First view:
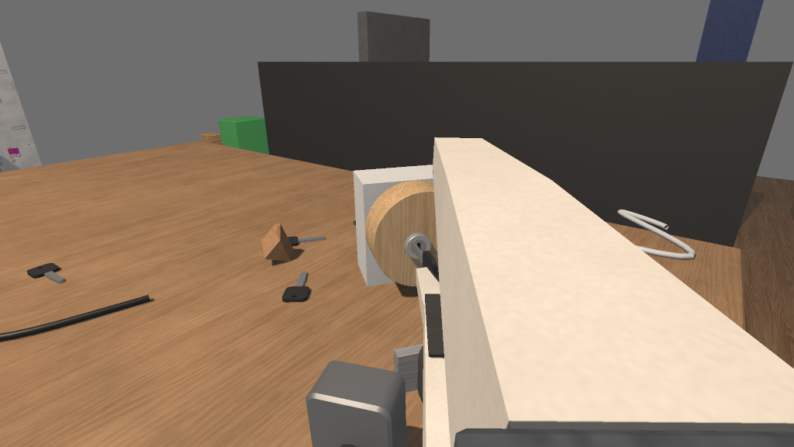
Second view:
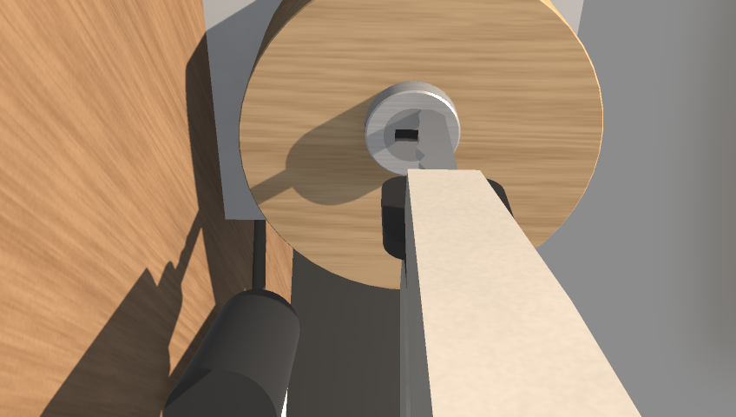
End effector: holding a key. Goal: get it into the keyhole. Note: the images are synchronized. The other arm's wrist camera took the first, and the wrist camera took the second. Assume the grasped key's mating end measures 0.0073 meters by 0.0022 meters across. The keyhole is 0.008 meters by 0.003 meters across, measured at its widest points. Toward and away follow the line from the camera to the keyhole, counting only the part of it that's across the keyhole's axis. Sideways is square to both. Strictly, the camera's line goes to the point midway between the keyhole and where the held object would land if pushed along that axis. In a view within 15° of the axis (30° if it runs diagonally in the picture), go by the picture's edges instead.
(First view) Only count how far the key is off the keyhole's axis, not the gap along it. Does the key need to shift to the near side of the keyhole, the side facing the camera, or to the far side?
far

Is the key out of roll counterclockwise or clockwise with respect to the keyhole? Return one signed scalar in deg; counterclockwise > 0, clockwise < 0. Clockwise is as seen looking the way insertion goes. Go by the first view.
0

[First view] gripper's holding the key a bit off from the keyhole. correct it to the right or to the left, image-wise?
to the right

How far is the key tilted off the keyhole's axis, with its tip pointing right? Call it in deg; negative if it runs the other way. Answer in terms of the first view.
1

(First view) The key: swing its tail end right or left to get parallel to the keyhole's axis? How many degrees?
Right, 1°

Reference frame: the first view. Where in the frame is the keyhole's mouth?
(418,247)

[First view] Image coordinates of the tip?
(412,245)

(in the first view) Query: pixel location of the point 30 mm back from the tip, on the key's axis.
(424,261)

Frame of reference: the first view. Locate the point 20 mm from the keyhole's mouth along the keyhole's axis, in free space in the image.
(426,257)

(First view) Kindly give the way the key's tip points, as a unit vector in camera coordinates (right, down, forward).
[-0.27, -0.36, 0.89]

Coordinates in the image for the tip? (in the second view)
(426,114)

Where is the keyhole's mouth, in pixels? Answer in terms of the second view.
(412,135)

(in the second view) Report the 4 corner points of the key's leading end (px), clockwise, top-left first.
(421,109), (431,109), (431,118), (421,118)

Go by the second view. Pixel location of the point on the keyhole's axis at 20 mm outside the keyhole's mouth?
(419,180)

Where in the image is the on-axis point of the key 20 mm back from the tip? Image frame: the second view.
(434,156)

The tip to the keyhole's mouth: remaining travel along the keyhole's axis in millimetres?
0.2 mm

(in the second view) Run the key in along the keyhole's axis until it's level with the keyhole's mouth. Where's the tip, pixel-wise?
(426,113)

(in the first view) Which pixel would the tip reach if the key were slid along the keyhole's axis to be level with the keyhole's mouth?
(412,245)
